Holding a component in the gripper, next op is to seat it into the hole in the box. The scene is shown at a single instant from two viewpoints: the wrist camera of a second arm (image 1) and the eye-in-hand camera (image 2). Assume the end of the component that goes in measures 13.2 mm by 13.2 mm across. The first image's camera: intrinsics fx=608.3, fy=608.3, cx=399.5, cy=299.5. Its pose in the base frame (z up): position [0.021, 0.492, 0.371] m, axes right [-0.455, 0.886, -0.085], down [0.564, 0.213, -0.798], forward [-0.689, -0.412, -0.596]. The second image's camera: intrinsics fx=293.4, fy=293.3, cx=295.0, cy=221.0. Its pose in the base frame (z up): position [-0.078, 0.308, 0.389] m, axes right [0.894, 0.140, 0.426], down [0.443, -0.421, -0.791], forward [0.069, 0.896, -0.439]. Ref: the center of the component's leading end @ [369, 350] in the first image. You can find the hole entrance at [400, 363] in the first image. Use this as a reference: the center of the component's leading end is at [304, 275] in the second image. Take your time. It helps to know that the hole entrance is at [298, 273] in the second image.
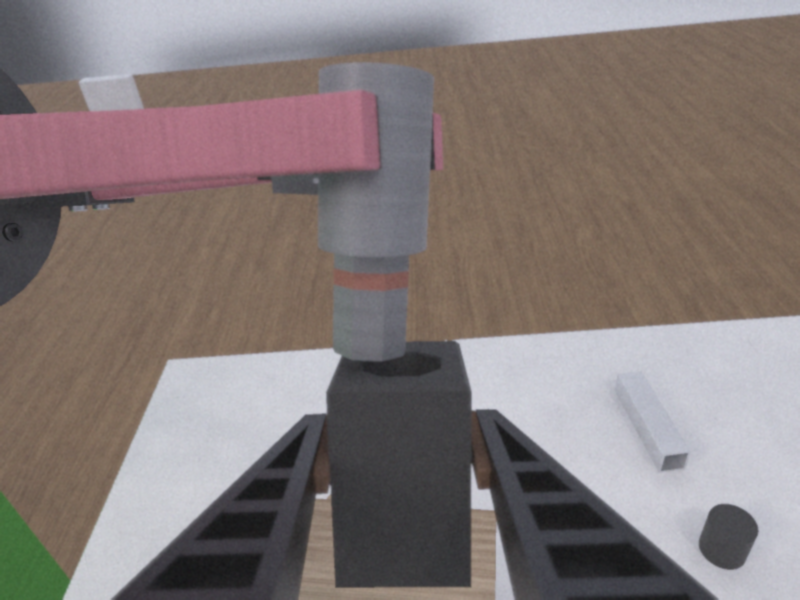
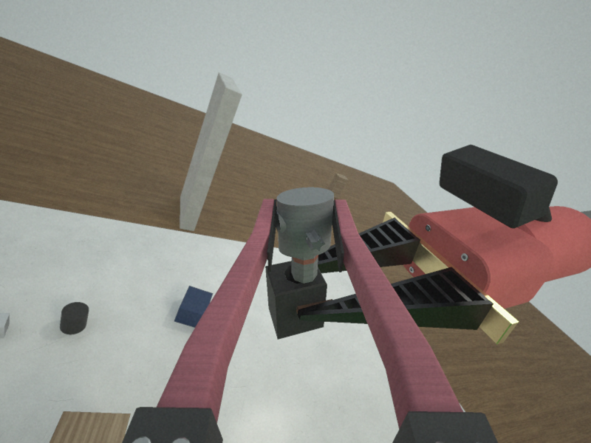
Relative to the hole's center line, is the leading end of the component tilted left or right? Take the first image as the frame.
left
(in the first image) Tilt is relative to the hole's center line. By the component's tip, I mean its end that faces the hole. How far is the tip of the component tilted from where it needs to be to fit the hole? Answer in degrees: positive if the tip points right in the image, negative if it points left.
-3°
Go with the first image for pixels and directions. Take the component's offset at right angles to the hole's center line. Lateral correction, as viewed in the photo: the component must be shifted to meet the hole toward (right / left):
Right
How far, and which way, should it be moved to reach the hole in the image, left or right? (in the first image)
5.7 mm right
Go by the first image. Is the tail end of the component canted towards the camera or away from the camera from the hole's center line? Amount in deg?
towards, 1 degree
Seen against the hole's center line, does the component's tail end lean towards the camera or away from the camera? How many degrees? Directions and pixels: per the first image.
towards, 1 degree
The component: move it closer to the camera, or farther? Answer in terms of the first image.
Farther
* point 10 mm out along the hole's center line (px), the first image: [399, 311]
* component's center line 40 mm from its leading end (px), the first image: [375, 128]
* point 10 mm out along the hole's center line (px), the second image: [298, 259]
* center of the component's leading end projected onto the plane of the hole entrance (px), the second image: [304, 279]
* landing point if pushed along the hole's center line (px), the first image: [370, 366]
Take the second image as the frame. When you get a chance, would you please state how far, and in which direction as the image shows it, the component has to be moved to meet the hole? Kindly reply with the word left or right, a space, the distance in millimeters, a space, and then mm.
left 3.4 mm
